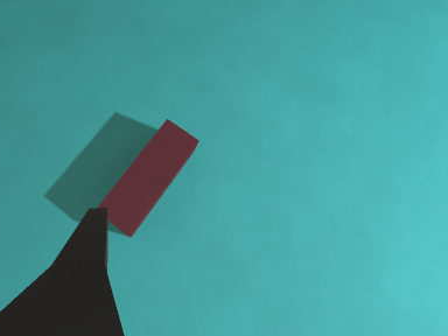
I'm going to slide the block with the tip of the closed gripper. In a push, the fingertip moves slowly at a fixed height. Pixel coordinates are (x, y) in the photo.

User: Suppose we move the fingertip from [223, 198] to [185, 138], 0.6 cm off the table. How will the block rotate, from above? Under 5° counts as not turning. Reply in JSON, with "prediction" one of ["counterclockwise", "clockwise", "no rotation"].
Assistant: {"prediction": "counterclockwise"}

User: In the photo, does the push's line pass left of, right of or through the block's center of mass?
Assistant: Right of it

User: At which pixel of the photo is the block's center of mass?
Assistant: [149, 178]
